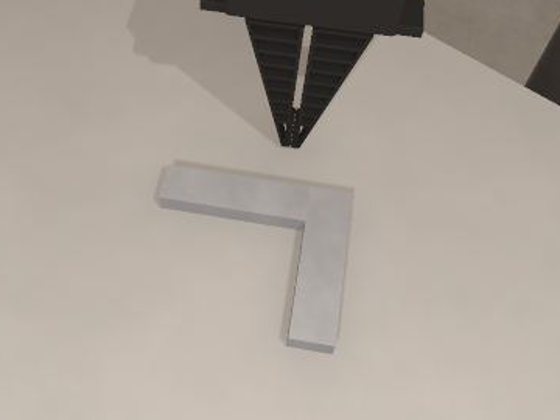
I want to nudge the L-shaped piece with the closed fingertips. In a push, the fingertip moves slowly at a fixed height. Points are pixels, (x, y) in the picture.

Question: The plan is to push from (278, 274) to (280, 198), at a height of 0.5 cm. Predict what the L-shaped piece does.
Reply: It slides along with almost no turn.
